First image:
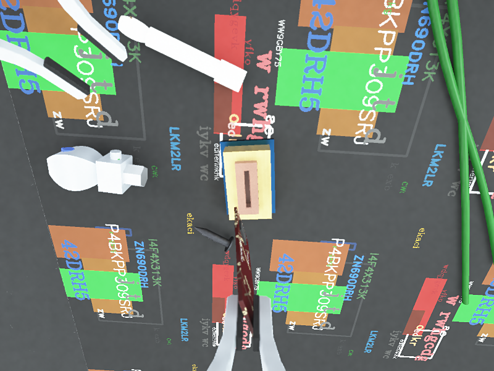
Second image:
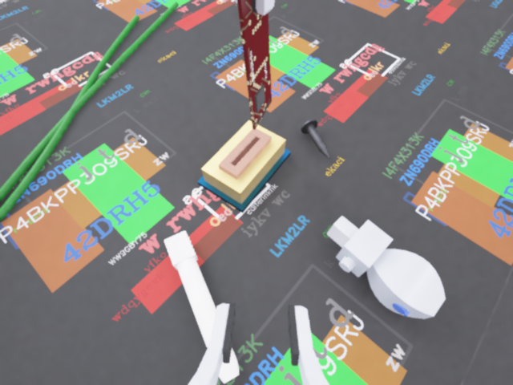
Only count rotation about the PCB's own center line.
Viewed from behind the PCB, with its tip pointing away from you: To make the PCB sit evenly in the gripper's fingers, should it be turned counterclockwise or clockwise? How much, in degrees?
16.3° clockwise
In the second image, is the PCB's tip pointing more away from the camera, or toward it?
away
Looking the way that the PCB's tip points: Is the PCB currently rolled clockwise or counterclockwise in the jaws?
counterclockwise
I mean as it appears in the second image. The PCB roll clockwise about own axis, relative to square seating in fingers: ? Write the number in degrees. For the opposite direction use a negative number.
-16.3
